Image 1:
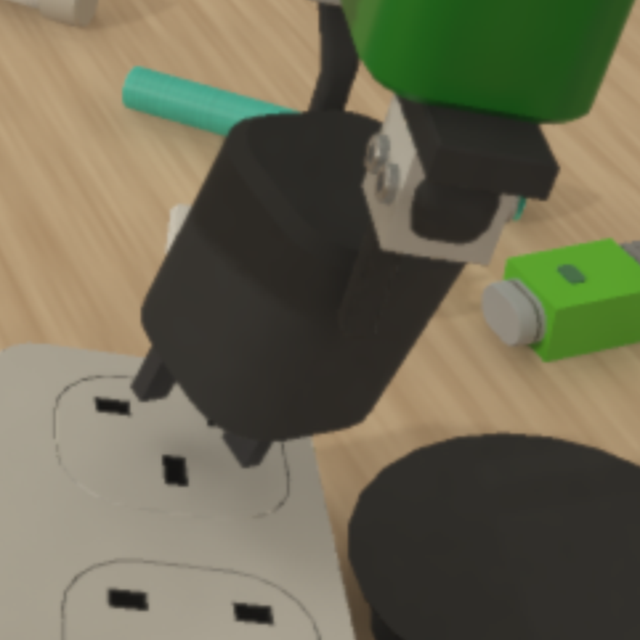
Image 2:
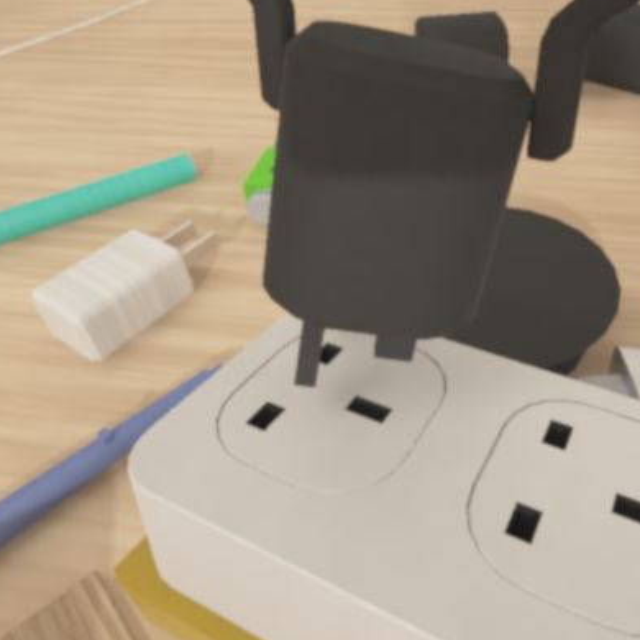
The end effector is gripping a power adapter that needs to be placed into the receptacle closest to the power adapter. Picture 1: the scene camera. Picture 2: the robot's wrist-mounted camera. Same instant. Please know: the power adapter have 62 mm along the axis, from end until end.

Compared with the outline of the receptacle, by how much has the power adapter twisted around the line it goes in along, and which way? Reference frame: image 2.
Anticlockwise, 29°.

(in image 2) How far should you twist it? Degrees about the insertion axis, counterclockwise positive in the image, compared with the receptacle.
-29

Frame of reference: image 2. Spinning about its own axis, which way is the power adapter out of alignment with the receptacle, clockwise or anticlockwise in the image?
It's out anticlockwise.

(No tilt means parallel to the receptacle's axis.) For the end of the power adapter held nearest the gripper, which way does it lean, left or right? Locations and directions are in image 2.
right

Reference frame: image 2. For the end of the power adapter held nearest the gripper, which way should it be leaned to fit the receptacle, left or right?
left

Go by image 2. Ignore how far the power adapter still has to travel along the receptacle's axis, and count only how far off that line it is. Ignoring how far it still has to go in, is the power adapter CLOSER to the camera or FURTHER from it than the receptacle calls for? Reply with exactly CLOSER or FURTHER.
FURTHER

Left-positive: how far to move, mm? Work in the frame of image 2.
4.5 mm

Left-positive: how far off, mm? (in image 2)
-4.5 mm

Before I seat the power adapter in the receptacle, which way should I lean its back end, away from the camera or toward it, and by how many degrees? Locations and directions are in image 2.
Toward the camera, by 3 degrees.

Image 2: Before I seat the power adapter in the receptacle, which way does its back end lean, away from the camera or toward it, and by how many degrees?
Away from the camera, by 3 degrees.

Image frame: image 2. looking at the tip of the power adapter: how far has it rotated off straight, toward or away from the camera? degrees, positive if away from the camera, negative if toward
-3°
